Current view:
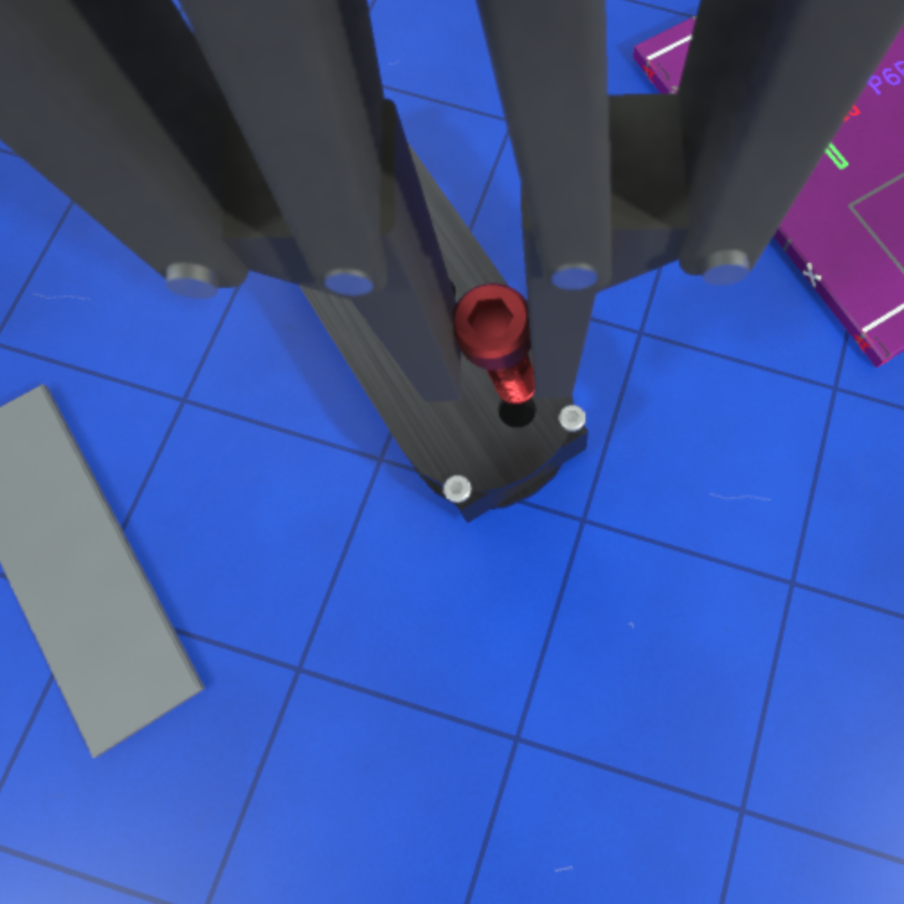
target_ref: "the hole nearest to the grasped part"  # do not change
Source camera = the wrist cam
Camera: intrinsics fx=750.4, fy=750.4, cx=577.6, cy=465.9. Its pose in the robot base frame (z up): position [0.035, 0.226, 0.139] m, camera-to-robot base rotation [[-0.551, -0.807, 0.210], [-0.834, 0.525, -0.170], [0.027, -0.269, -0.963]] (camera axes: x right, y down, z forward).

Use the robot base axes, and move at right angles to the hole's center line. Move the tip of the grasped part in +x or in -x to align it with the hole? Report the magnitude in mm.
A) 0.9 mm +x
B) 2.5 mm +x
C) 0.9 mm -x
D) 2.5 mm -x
B
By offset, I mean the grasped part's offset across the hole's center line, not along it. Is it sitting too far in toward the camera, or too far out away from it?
Too far in toward the camera
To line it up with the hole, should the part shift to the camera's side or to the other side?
the other side
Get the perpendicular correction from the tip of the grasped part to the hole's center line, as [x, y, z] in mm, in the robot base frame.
[2.5, -0.6, 0.0]
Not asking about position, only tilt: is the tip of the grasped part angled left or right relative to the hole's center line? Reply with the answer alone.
right
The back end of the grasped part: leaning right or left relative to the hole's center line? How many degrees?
left, 4.9°
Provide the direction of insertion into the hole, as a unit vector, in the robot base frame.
[0.00, 0.00, -1.00]
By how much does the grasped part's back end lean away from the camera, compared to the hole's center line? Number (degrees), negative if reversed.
-0.9
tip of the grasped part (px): (516, 384)
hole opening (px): (517, 409)
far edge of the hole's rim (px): (514, 392)
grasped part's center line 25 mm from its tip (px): (494, 328)
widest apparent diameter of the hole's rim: 38 px
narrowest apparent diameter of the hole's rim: 36 px
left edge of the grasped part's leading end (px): (496, 387)
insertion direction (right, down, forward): [-0.03, 0.27, 0.96]
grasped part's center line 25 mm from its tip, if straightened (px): (507, 324)
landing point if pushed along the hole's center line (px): (521, 420)
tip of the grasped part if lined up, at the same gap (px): (511, 372)
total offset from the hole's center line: 2.6 mm
